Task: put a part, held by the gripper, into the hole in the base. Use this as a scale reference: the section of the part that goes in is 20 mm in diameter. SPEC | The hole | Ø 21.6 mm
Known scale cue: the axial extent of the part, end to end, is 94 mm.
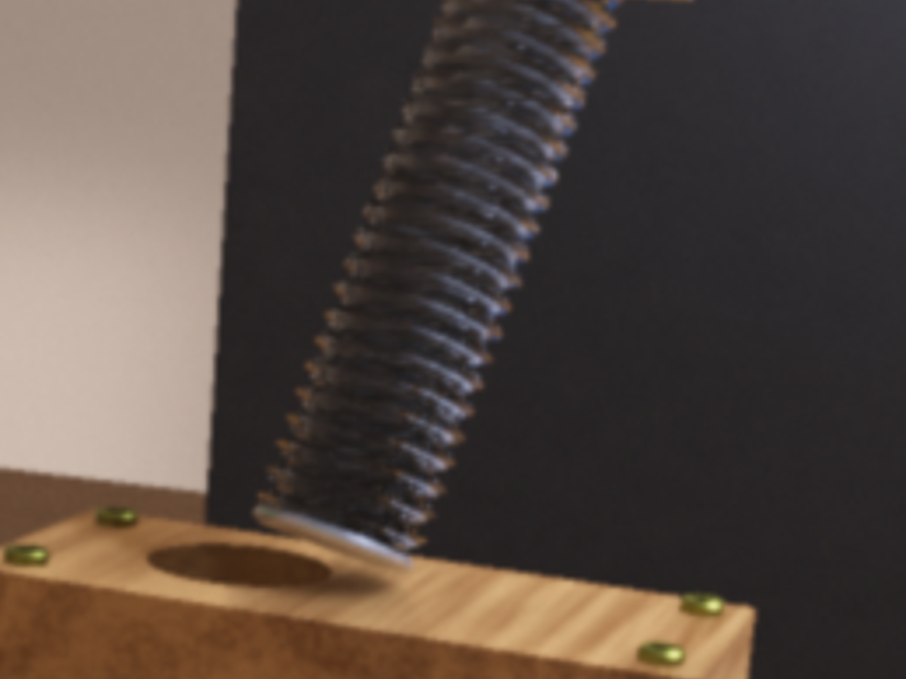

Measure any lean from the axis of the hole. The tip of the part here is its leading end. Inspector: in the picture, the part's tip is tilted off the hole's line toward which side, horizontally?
Left
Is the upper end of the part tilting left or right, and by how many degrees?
Right, 16 degrees
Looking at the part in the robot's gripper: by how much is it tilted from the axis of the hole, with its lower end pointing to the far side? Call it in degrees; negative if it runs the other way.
-16
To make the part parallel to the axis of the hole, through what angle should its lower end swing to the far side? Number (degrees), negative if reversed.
16
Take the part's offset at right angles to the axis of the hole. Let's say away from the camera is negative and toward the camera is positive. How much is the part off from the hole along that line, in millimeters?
+7.1 mm
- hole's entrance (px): [239, 564]
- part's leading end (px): [331, 546]
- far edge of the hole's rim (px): [242, 544]
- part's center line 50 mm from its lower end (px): [481, 139]
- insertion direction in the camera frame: [-0.10, 0.96, 0.26]
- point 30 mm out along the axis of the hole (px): [256, 307]
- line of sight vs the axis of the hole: 77 deg
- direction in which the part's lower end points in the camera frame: [-0.34, 0.94, -0.05]
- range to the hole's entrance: 28.2 cm
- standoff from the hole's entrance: 4.5 mm
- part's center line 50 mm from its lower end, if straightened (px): [365, 98]
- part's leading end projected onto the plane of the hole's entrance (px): [328, 585]
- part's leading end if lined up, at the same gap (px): [242, 526]
